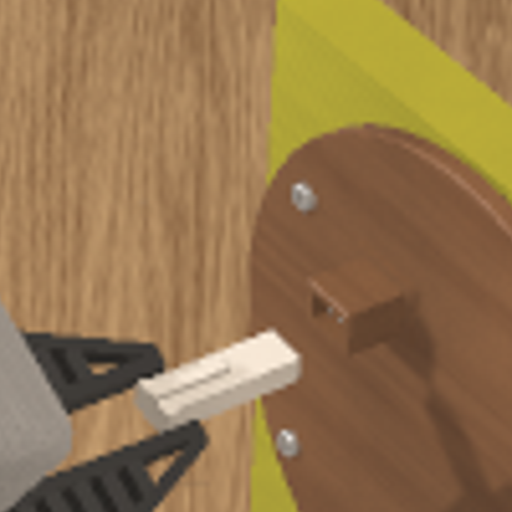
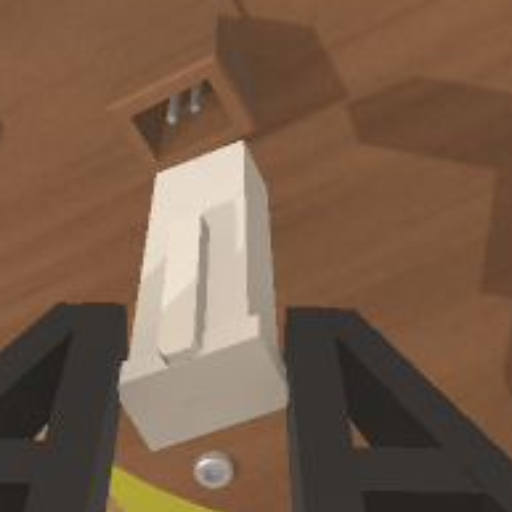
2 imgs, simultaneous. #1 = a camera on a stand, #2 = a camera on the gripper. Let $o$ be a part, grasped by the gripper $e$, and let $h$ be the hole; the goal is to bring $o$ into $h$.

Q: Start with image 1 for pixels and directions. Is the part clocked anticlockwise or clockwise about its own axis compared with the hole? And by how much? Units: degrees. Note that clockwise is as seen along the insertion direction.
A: 4° clockwise

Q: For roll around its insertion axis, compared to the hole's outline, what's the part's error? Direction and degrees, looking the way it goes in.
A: Clockwise 4°

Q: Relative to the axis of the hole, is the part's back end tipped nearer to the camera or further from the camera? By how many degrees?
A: 0°

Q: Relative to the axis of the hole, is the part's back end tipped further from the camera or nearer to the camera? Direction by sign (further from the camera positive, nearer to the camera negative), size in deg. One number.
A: 0

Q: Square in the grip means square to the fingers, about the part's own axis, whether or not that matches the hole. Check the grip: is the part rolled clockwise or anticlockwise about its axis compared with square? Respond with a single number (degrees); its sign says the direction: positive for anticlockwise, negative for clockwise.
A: 25

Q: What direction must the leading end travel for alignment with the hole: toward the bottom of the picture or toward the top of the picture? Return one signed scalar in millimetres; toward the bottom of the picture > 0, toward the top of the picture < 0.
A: -3.1
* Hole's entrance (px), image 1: (326, 318)
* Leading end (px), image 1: (286, 354)
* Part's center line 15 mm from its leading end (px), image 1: (210, 385)
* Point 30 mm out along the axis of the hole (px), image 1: (174, 378)
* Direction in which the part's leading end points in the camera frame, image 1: [0.75, -0.33, 0.57]
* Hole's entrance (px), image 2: (182, 120)
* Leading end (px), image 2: (211, 179)
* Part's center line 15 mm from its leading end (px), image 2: (207, 283)
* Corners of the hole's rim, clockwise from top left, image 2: (130, 117), (207, 78), (234, 124), (158, 161)
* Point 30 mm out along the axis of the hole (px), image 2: (158, 318)
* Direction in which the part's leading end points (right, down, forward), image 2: [0.02, -0.41, 0.91]
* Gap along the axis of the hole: 9.4 mm
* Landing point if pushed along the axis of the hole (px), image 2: (214, 130)
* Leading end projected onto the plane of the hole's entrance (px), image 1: (333, 335)
